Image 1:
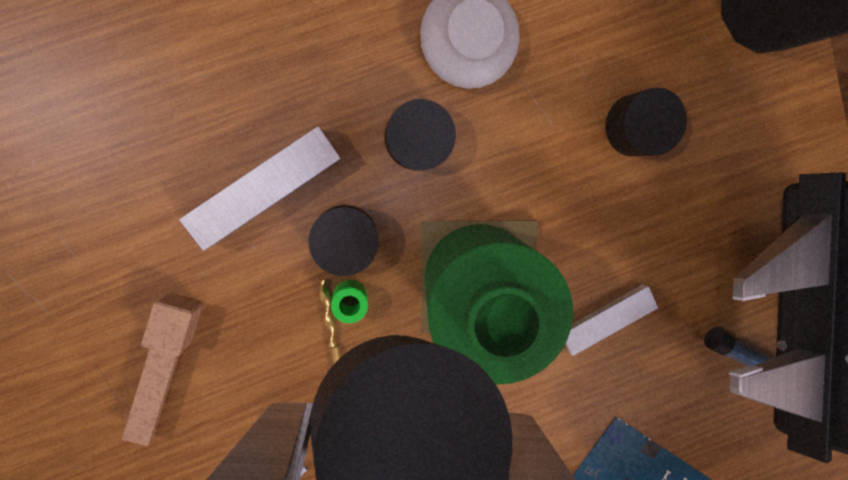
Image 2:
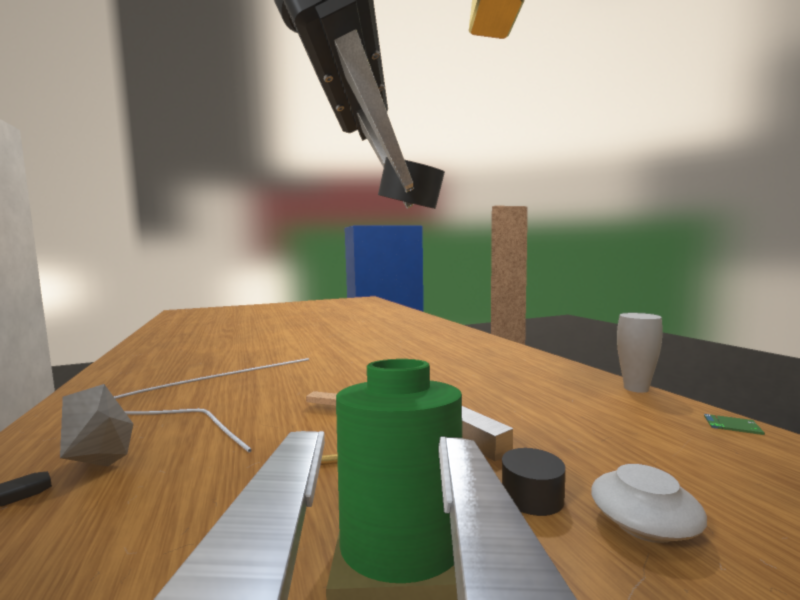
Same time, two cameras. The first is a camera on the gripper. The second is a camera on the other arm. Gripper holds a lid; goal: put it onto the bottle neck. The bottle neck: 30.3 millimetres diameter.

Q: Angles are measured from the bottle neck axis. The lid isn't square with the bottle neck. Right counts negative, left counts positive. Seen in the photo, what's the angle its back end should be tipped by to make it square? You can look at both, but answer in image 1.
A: 17°
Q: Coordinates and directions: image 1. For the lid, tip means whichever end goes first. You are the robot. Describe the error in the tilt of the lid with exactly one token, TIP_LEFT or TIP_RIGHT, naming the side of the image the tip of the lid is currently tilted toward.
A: TIP_LEFT
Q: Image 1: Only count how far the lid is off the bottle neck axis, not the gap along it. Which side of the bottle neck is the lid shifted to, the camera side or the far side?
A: The camera side, 17.9 mm.
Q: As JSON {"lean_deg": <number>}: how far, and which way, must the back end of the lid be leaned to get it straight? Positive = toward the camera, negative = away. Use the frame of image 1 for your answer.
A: {"lean_deg": -10}
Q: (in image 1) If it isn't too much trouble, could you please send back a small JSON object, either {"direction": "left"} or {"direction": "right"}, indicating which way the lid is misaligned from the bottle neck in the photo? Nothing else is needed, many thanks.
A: {"direction": "left"}
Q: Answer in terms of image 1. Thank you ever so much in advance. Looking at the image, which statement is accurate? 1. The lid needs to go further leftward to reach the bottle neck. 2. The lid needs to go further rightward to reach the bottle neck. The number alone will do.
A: 2
